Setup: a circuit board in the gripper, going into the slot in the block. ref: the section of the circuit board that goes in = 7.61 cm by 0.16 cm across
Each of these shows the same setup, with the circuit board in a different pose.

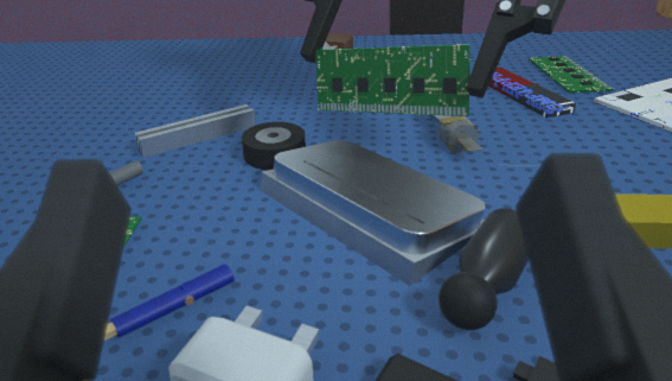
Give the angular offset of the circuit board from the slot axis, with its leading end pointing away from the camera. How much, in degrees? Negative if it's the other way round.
-7
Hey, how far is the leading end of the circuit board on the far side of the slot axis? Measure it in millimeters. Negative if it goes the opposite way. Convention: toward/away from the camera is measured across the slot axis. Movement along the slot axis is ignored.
17.5
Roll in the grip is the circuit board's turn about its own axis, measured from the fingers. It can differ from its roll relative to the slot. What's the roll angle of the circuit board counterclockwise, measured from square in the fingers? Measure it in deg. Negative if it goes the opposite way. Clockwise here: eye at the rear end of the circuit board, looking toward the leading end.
0
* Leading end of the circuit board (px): (387, 112)
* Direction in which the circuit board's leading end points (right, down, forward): [0.06, 0.98, 0.19]

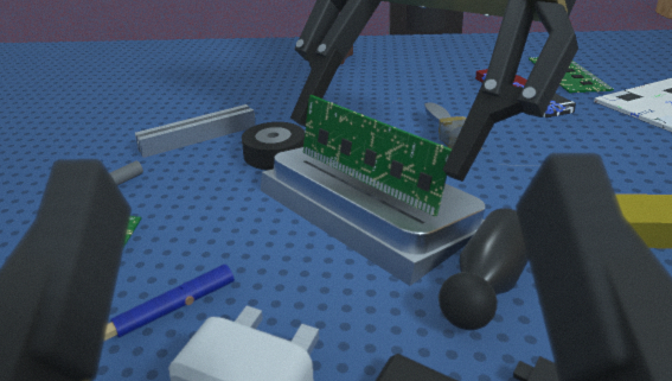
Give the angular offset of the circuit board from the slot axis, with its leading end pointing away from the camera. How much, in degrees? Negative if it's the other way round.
3
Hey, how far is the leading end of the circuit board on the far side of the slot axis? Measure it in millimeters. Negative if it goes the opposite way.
-1.2
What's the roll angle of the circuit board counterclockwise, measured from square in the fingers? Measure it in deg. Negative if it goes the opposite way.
0
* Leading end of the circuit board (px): (363, 181)
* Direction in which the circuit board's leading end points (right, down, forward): [-0.09, 0.92, 0.39]

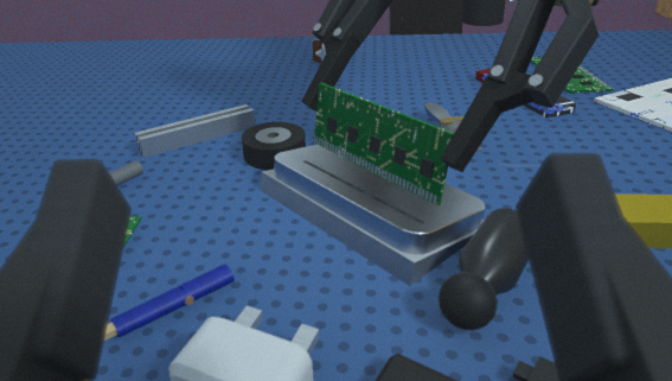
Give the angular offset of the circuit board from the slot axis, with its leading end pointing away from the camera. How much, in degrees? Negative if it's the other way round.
1
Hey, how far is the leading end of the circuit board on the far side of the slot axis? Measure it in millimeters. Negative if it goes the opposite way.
-6.1
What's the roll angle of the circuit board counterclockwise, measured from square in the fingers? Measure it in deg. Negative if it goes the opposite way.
0
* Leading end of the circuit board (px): (369, 170)
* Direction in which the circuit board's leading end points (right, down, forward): [-0.07, 0.93, 0.36]

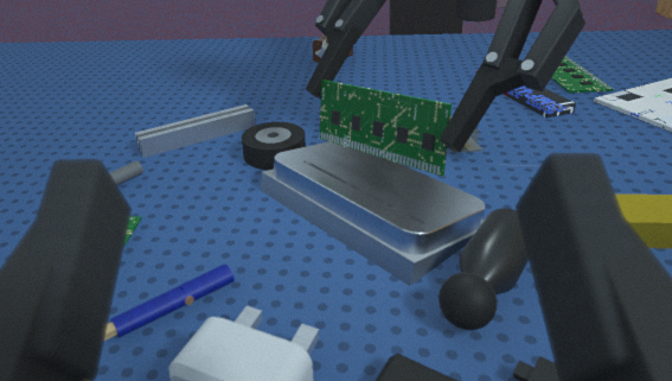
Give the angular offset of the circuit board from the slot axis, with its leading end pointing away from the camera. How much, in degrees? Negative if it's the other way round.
-5
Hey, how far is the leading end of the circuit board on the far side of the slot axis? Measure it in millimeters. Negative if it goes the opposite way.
8.6
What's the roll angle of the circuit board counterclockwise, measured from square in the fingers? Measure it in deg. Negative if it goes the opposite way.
0
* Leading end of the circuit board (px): (374, 155)
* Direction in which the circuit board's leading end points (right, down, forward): [-0.03, 0.97, 0.24]

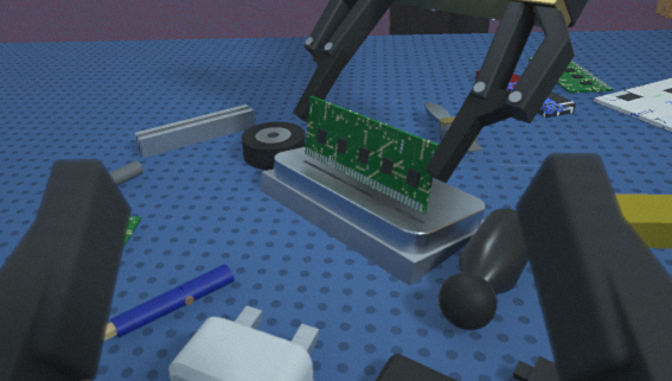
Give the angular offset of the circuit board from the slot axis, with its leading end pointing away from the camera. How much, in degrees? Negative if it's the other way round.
0
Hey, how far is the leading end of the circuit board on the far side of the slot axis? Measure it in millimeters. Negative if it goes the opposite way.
0.1
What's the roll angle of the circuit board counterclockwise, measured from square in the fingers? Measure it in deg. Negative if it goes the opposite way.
0
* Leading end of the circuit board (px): (358, 180)
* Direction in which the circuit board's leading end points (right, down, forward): [-0.08, 0.94, 0.33]

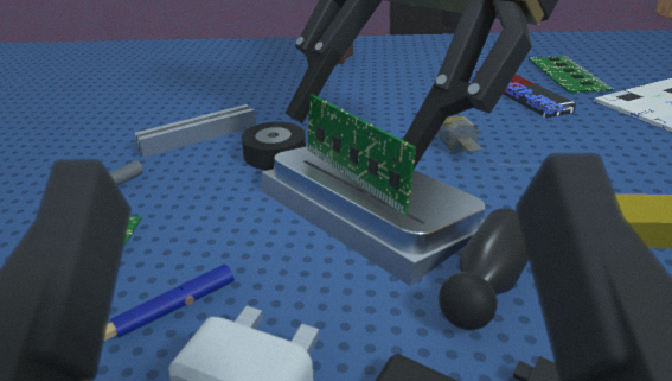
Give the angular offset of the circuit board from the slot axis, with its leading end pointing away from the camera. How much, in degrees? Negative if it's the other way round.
3
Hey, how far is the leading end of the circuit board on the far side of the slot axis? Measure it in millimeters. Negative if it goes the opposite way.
2.1
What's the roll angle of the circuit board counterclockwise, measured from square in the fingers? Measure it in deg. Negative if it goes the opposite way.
-9
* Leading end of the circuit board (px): (351, 178)
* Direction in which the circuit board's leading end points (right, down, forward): [-0.02, 0.93, 0.38]
